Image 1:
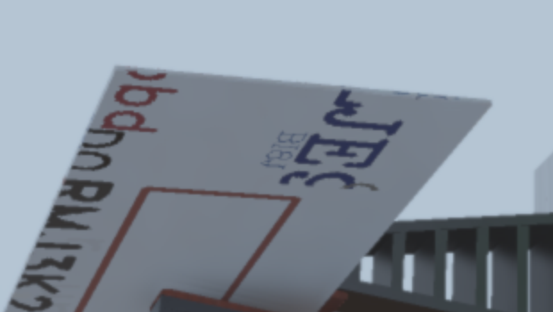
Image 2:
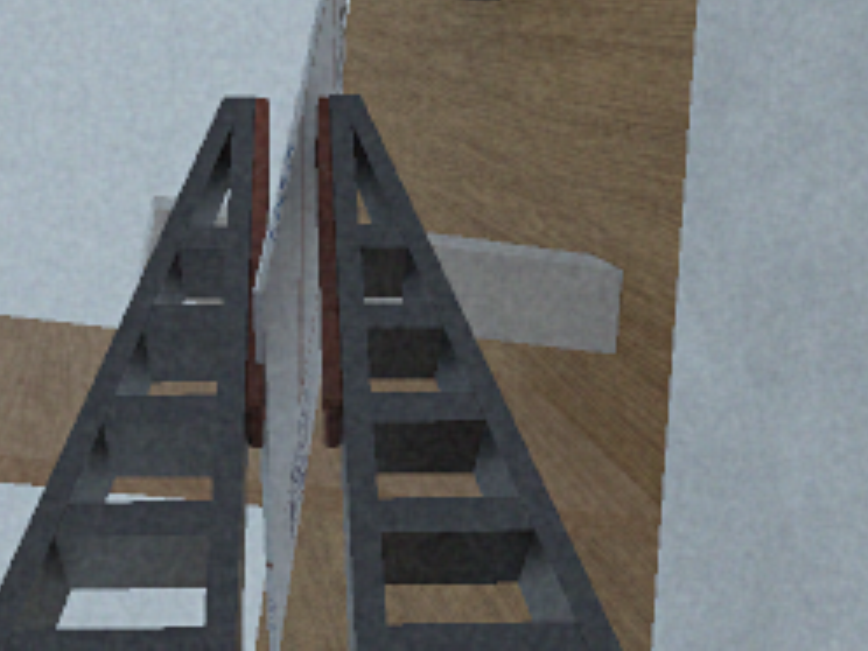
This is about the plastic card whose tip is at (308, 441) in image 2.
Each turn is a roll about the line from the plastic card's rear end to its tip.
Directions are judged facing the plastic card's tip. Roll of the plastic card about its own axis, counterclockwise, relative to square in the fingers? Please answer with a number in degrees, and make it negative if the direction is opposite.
+10

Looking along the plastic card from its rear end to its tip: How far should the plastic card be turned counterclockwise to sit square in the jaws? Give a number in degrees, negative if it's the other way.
+10
